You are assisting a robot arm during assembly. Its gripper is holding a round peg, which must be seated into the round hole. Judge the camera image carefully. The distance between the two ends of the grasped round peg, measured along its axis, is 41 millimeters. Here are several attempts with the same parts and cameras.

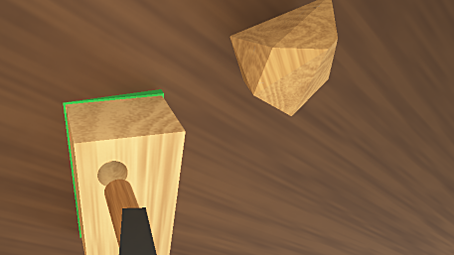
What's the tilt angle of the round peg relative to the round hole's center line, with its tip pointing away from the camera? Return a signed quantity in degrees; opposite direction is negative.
0
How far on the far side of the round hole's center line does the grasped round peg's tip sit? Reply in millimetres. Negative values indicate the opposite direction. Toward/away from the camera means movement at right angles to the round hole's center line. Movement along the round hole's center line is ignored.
0.0
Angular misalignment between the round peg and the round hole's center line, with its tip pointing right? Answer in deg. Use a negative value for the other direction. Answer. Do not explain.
0

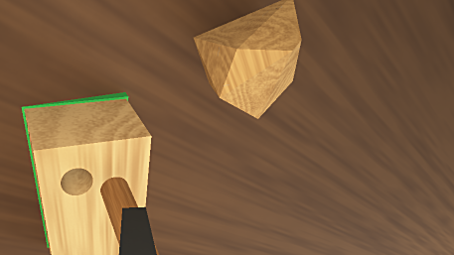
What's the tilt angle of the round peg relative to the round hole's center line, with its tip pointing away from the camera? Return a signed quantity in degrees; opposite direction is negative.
-2
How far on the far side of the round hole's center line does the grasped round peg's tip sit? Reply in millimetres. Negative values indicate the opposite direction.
3.9
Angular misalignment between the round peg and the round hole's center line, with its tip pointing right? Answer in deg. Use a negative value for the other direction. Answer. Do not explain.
1
